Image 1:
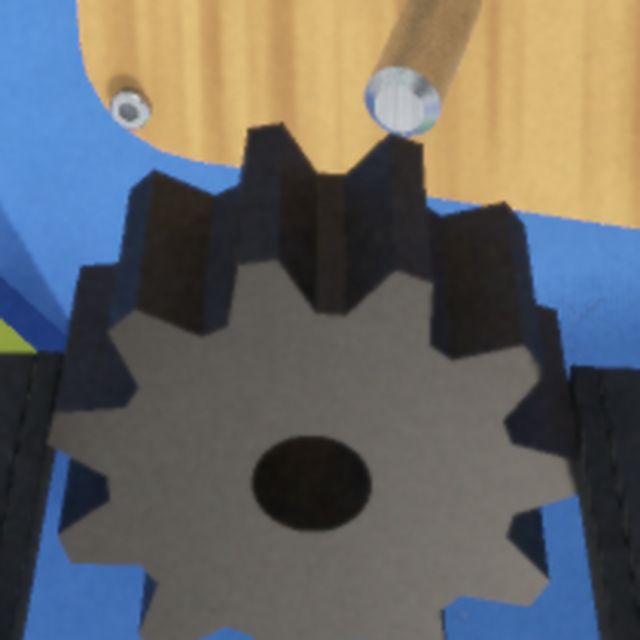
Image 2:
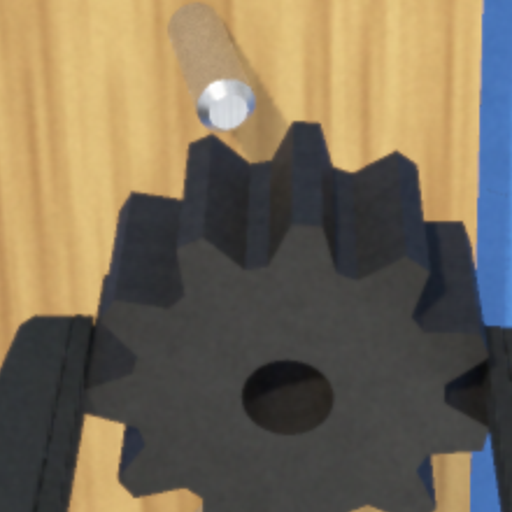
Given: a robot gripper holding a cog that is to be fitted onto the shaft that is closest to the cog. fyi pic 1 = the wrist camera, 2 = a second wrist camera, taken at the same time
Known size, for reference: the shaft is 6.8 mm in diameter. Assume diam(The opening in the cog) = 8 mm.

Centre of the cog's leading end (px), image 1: (313, 330)
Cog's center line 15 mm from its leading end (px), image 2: (287, 394)
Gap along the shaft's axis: 0.0300 m
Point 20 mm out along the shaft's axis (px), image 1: (339, 247)
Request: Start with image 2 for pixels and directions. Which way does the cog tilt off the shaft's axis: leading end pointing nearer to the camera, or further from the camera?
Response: Further
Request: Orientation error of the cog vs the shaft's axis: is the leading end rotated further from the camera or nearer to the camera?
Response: Further
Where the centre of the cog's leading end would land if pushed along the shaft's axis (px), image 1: (406, 110)
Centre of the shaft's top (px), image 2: (228, 111)
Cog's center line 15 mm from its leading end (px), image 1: (311, 479)
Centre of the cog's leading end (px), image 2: (289, 281)
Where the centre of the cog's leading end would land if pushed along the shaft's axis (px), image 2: (222, 112)
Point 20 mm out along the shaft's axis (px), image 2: (270, 218)
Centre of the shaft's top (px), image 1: (399, 109)
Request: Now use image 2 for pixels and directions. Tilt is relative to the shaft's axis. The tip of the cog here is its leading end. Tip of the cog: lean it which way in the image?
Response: Left
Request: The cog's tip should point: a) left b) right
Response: a
